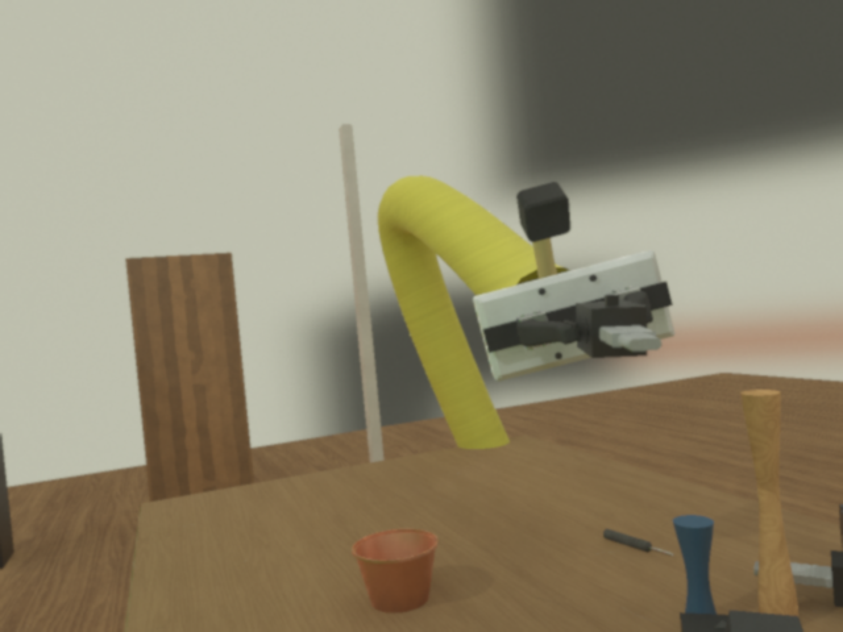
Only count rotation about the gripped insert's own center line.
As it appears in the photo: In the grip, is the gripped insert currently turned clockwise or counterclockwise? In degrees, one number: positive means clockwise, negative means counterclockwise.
12
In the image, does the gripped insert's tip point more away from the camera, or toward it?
Toward
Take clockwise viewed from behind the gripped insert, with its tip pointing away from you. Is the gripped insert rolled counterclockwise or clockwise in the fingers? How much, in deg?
Counterclockwise, 12°
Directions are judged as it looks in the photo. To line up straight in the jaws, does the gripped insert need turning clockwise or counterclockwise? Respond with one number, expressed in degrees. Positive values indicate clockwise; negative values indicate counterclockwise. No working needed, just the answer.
-12
